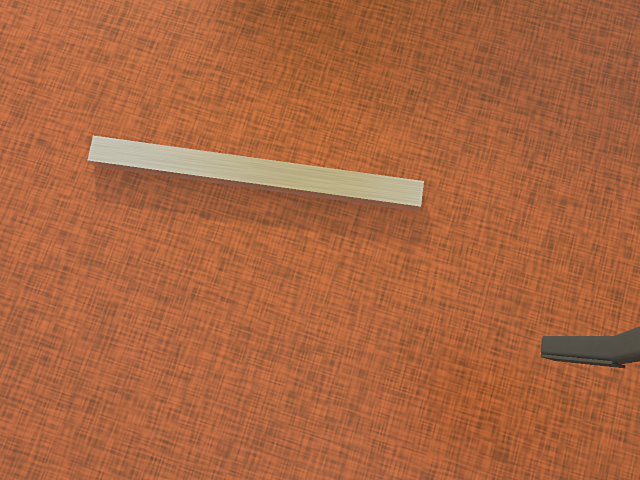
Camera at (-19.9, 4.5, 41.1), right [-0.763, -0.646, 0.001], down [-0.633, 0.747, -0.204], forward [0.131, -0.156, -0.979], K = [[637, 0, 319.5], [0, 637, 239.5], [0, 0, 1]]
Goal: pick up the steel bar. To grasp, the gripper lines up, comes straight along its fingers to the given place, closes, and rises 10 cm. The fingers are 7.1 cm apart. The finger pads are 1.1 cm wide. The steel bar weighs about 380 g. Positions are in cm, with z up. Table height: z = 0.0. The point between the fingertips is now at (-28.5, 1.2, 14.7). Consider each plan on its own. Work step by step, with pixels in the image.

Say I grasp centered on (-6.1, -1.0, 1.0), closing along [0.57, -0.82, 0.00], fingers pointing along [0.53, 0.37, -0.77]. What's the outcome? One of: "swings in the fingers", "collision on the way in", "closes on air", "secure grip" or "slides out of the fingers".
Open fingertips: (205, 221) and (219, 118)
Their height above the table: 1.0 cm
Way in: clear.
The fingers overlap it by 0.9 cm from their tips.
Width at the pads: 1.7 cm
Once gripped, the pads press on it head-on.
Weight: about 380 g
Center of mass: (256, 173)
The pads can hold that.
Answer: secure grip

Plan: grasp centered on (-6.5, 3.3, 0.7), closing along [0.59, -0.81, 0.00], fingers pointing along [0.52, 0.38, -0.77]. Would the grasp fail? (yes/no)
Open fingertips: (167, 276) and (180, 170)
Their height above the table: 0.7 cm
Way in: a finger hits the steel bar at (196, 158).
Answer: yes
